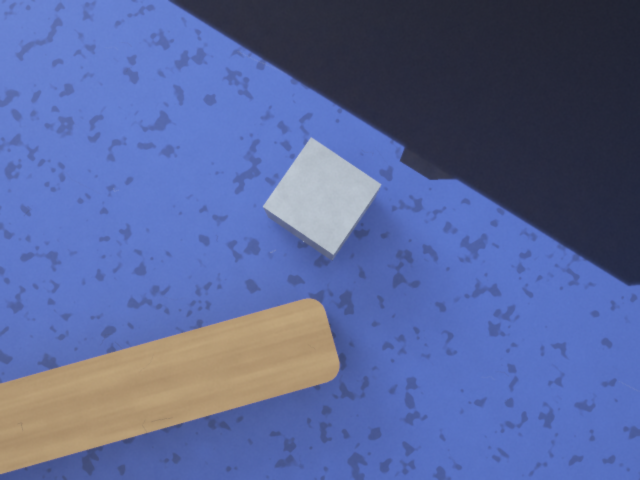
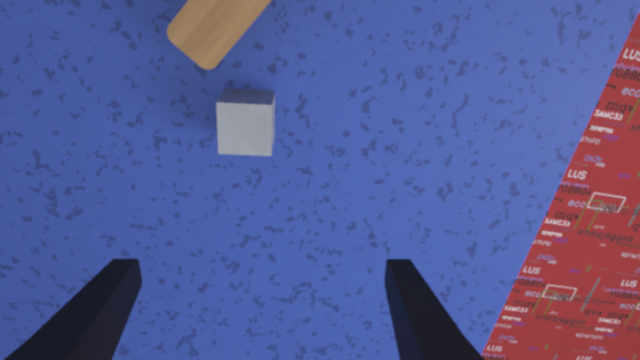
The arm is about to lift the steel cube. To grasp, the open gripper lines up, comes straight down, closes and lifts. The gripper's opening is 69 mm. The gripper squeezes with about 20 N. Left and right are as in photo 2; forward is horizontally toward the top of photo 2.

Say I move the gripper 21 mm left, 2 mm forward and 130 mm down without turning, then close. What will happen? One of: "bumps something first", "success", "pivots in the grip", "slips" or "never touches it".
success
